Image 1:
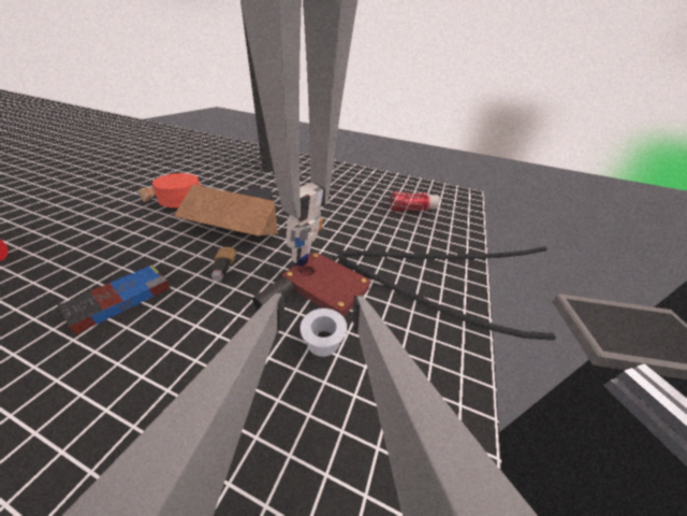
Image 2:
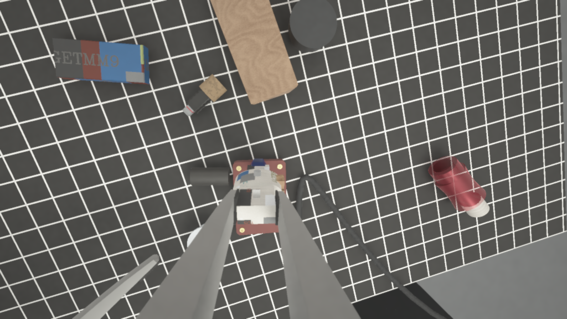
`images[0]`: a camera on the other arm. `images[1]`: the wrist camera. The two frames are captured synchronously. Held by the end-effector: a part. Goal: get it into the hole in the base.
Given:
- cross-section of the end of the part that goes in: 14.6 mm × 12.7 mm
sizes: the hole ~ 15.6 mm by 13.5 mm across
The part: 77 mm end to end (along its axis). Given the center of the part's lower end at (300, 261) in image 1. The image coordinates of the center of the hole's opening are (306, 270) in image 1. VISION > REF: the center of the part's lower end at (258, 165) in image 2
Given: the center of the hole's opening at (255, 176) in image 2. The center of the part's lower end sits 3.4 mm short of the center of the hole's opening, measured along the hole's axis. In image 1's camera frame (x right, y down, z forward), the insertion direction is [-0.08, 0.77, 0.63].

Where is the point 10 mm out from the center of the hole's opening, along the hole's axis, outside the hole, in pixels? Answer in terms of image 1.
(306, 262)
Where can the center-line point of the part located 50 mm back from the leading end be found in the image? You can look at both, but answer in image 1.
(304, 219)
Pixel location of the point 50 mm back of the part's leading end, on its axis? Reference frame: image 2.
(257, 192)
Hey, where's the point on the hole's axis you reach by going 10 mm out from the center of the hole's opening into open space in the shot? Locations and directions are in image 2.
(255, 179)
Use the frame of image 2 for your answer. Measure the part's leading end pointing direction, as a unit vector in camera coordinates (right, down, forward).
[-0.08, -0.34, 0.94]
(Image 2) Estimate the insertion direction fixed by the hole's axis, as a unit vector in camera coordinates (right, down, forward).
[-0.13, -0.16, 0.98]
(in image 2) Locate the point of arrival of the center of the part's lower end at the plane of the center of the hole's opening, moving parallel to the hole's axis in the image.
(258, 164)
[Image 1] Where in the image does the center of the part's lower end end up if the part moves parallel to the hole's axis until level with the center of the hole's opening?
(300, 264)
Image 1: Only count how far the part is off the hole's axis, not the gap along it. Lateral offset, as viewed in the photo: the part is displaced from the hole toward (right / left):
Left
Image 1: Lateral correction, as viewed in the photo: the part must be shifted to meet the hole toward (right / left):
Right
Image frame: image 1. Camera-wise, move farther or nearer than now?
Nearer
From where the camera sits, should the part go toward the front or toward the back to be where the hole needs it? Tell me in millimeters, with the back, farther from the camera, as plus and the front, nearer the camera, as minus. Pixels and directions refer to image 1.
-9.7 mm
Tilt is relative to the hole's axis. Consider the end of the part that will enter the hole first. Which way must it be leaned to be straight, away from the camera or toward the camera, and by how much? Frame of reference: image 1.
Toward the camera, 9°
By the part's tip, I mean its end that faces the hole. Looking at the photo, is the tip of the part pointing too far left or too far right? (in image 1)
It's pointing too far left.
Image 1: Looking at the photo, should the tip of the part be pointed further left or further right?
It should be pointed further right.
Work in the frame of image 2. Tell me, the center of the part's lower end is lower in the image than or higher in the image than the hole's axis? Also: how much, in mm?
Higher, 10.8 mm
